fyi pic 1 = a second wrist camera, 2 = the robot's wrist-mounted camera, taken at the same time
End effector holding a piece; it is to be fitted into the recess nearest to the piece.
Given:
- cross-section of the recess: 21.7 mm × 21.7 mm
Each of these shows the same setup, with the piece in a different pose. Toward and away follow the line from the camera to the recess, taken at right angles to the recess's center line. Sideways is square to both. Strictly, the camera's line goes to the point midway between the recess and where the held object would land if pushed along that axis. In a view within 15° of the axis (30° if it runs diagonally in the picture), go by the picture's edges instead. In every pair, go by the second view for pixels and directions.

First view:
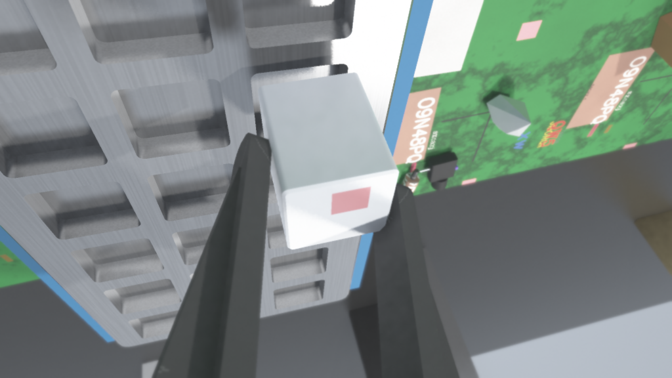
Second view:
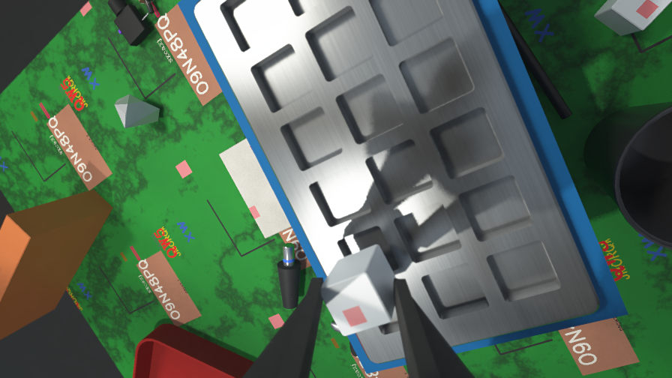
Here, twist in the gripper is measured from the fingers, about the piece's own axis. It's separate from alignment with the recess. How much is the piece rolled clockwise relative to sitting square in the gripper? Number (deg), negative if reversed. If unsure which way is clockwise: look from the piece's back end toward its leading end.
-27.8
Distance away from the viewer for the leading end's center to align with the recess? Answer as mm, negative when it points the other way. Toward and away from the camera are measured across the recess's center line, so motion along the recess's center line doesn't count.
-3
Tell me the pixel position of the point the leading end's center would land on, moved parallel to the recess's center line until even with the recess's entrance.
(371, 264)
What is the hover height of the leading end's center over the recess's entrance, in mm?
8 mm

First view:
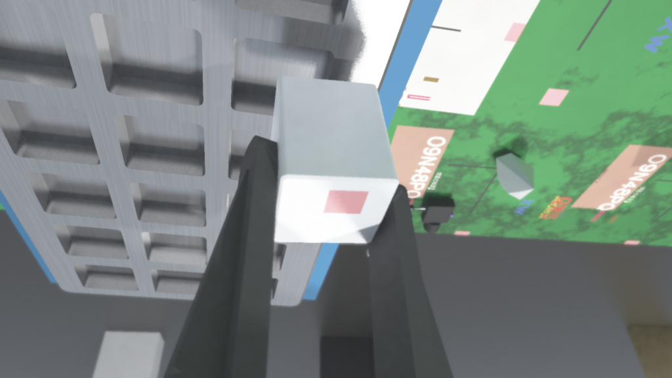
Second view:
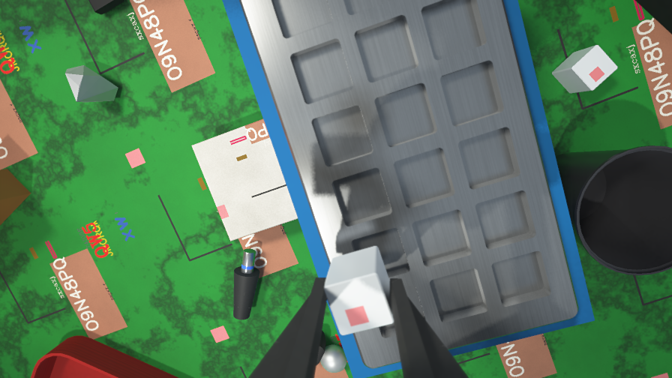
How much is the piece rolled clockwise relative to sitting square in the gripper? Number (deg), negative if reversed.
-18.4
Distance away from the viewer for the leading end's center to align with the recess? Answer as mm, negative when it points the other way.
-3
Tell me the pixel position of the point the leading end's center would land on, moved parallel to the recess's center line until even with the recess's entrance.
(361, 264)
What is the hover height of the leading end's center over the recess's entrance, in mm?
10 mm

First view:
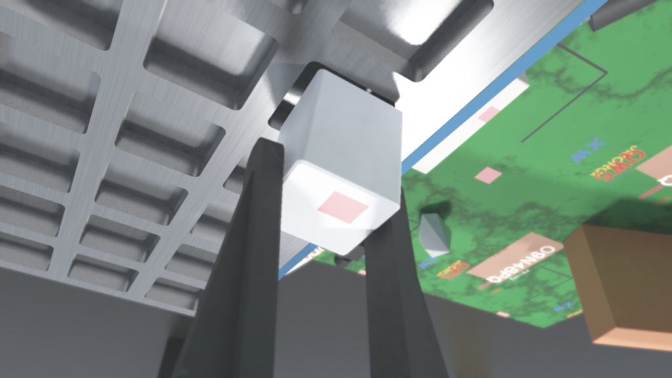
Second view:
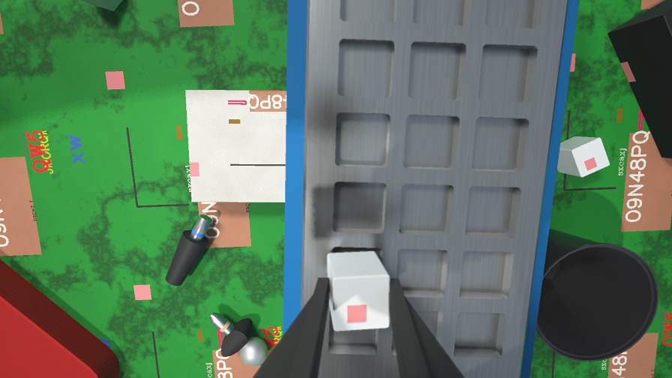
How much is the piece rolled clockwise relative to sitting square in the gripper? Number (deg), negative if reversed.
0.0
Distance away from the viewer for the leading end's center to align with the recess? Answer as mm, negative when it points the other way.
-1
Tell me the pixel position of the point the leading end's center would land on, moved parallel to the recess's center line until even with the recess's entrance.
(351, 273)
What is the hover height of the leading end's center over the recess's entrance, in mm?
1 mm

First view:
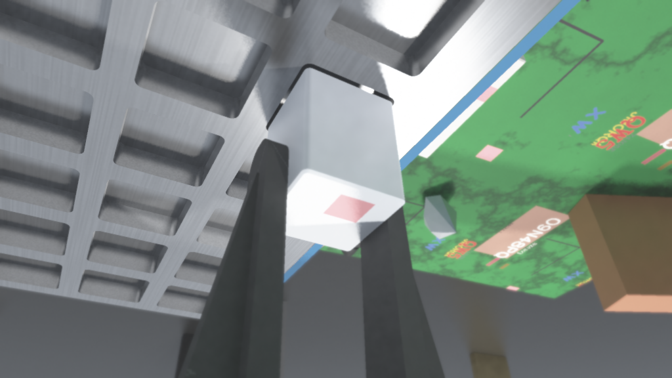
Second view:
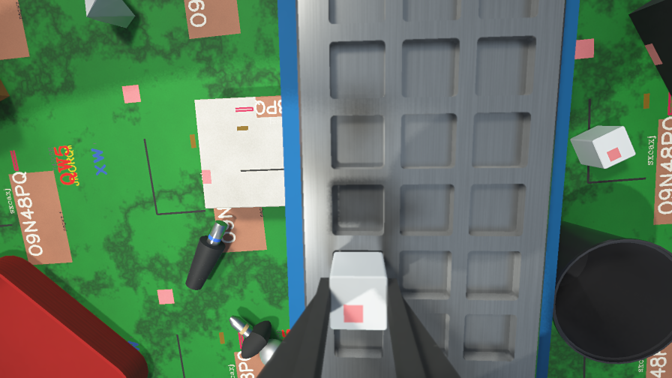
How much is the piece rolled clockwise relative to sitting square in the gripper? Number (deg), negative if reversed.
0.0
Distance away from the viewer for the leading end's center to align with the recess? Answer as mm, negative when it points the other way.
0
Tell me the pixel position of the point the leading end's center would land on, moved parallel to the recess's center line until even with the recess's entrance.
(358, 274)
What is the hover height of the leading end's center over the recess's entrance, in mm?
0 mm

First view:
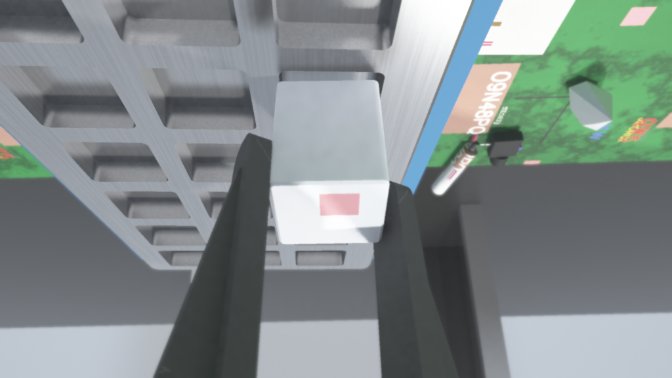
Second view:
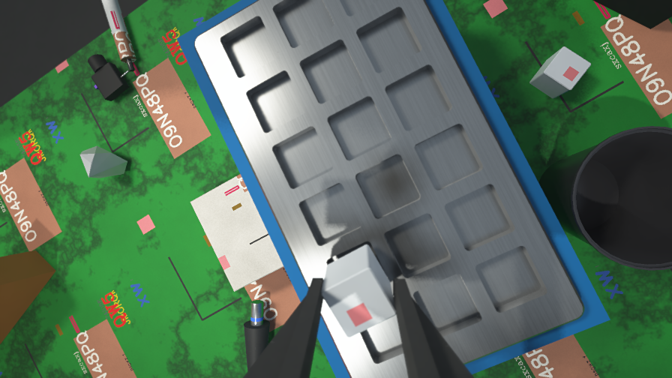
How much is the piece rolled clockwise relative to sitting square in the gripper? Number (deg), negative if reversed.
-29.2
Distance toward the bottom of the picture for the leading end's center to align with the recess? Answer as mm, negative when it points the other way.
0
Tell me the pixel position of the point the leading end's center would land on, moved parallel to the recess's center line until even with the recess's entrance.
(359, 272)
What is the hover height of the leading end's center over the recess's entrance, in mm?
3 mm
